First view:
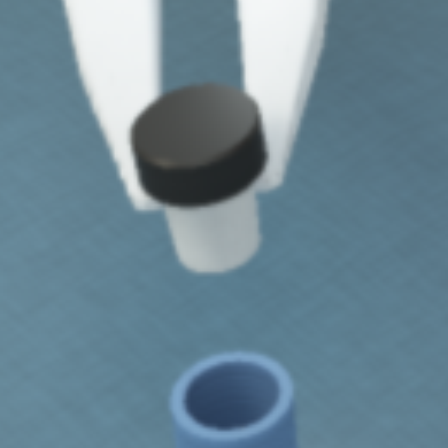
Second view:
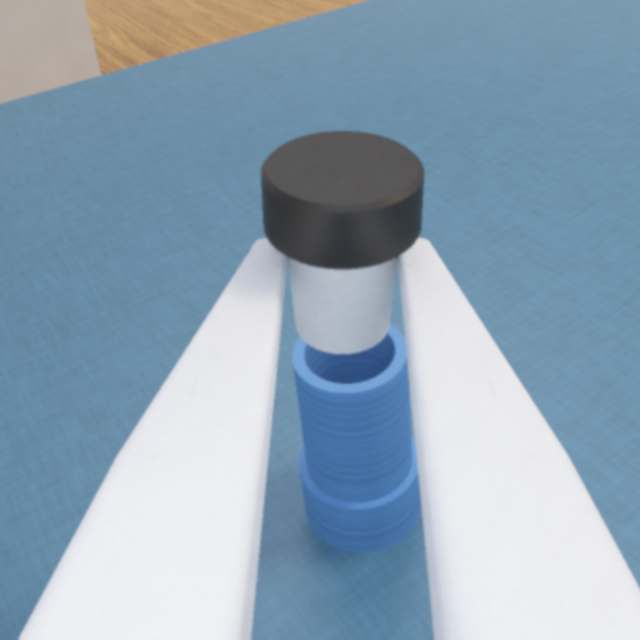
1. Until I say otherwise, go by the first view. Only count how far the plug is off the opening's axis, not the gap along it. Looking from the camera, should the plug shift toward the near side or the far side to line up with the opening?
Near side

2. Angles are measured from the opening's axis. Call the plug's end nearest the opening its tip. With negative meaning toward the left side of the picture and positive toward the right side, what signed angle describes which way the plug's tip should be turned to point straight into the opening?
-4.2°
